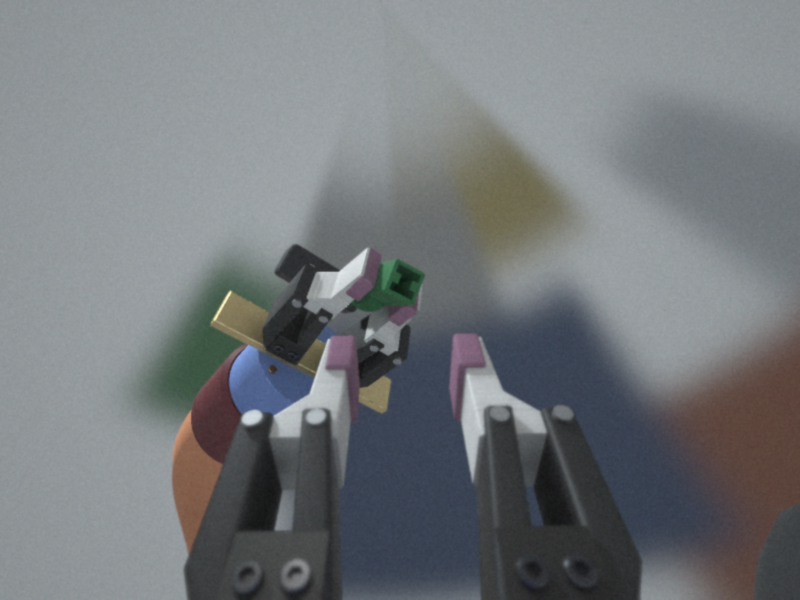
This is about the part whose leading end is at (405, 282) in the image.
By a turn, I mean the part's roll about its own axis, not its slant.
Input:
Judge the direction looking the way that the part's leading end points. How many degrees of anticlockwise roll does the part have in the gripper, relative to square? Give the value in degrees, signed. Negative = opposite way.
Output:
-6
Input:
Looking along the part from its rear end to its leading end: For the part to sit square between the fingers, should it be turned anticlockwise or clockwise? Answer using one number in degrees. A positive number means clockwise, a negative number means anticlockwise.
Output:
-6
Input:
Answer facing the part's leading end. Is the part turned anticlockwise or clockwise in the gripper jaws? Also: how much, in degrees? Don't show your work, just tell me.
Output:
6° anticlockwise
